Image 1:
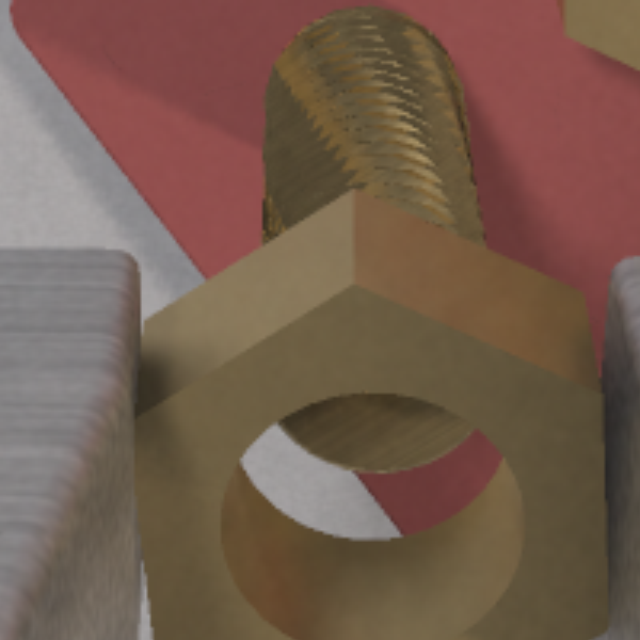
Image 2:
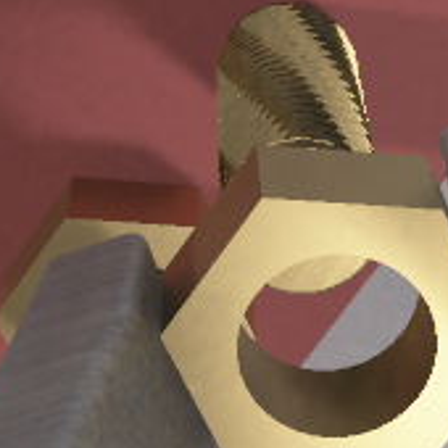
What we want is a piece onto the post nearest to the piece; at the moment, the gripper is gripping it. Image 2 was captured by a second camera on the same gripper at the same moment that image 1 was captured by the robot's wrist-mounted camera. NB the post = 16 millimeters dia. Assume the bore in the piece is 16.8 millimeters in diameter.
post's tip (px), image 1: (379, 370)
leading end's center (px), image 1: (371, 417)
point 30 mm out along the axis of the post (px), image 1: (393, 617)
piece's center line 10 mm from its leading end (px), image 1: (372, 497)
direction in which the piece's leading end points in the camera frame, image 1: [0.02, -0.47, 0.88]
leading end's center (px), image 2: (325, 284)
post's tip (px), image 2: (303, 220)
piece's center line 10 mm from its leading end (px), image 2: (334, 330)
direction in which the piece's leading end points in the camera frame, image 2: [-0.03, -0.38, 0.93]
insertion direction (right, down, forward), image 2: [-0.01, -0.38, 0.93]
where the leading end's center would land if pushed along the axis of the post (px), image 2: (320, 239)
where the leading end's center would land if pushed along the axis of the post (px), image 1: (367, 336)
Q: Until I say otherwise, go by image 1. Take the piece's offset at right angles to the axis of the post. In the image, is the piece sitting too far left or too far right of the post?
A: Left
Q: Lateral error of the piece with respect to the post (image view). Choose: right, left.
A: Left
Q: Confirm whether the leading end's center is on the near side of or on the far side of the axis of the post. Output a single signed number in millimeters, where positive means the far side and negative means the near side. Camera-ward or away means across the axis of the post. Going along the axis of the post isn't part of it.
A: -2.4
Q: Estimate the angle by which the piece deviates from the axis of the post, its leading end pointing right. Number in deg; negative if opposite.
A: +1
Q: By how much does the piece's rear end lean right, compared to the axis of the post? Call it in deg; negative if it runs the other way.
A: -1
